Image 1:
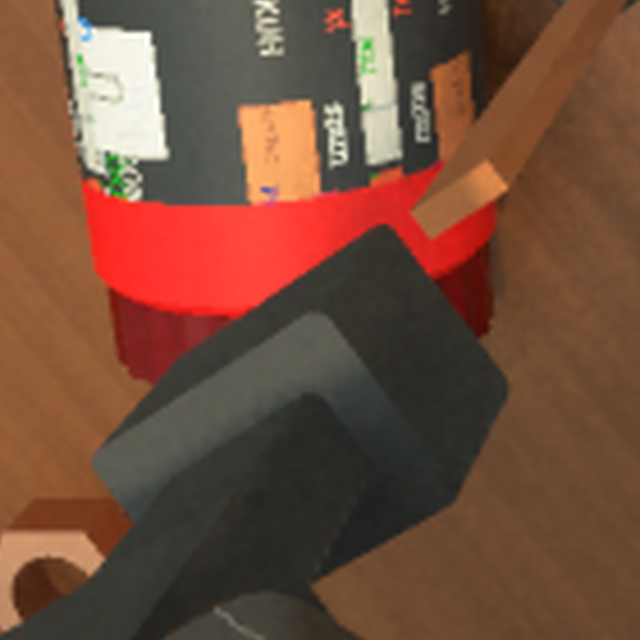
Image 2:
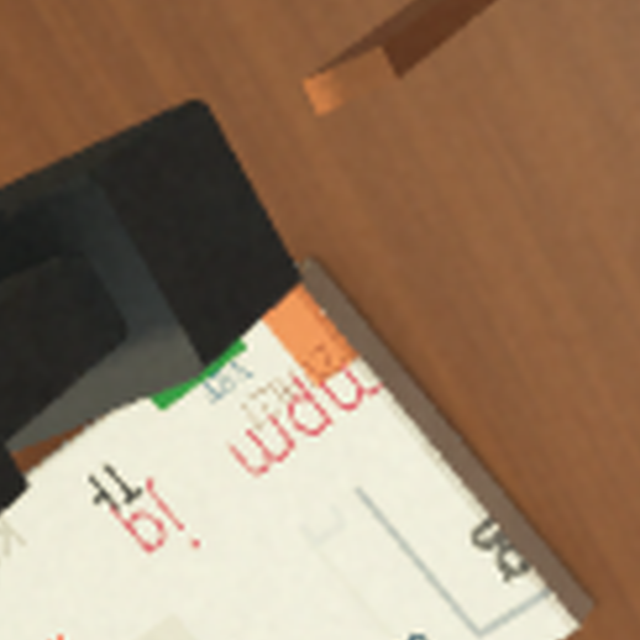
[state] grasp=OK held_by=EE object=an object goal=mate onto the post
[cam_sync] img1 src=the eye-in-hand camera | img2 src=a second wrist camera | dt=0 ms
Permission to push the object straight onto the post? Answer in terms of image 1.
Yes. It's lined up and straight, so slide it straight on.
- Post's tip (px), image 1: [458, 200]
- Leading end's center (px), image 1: [339, 374]
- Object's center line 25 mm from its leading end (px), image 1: [180, 605]
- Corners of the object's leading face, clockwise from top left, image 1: [171, 360], [387, 216], [518, 389], [294, 521]
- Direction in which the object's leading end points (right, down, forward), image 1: [0.37, -0.35, 0.86]
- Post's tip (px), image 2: [349, 80]
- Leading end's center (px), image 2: [146, 236]
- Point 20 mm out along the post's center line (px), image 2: [216, 183]
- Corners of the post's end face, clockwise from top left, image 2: [301, 82], [381, 46], [398, 79], [318, 114]
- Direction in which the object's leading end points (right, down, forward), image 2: [0.23, -0.50, 0.83]
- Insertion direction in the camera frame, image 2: [0.23, -0.50, 0.83]
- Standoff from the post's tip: 28.8 mm
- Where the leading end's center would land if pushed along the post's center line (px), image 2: [349, 80]
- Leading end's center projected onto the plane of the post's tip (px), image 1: [458, 200]
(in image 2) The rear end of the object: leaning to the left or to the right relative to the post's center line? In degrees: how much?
0°
